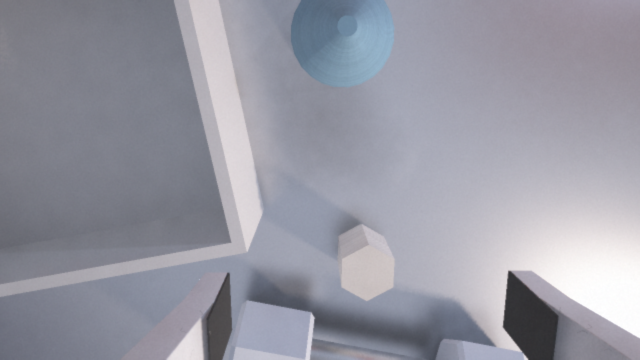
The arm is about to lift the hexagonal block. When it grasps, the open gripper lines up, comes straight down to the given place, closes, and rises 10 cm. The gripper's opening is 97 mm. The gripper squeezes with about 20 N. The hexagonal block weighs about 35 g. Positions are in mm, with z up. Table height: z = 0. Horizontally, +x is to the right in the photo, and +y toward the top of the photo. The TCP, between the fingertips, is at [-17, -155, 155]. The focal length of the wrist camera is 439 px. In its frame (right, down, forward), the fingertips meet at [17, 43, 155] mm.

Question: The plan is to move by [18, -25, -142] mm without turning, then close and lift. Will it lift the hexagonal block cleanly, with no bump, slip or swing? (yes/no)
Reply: yes

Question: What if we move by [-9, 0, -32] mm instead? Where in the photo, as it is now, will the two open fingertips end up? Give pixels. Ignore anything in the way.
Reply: [222, 265] and [451, 264]

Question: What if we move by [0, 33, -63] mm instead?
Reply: [252, 174] and [454, 173]

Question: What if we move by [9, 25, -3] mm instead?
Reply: [256, 232] and [534, 230]

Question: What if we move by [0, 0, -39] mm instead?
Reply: [247, 258] and [467, 257]
